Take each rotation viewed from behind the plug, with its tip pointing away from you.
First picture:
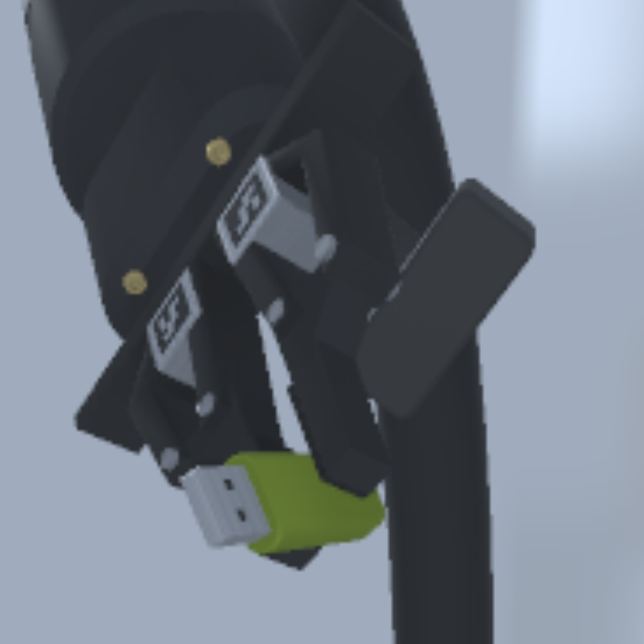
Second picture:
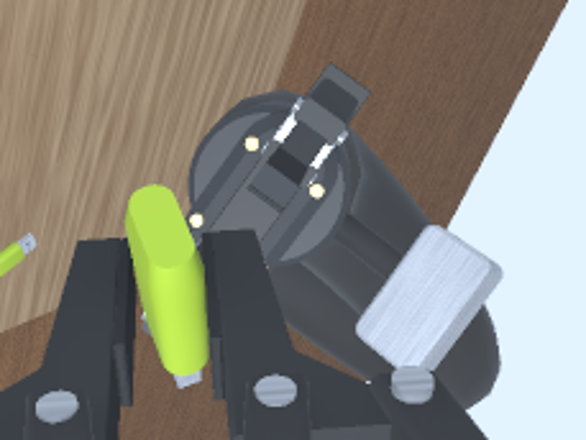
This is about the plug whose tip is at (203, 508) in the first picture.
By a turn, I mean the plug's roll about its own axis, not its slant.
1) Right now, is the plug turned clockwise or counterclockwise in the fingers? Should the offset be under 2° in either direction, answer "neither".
Counterclockwise

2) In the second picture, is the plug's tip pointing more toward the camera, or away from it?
Away
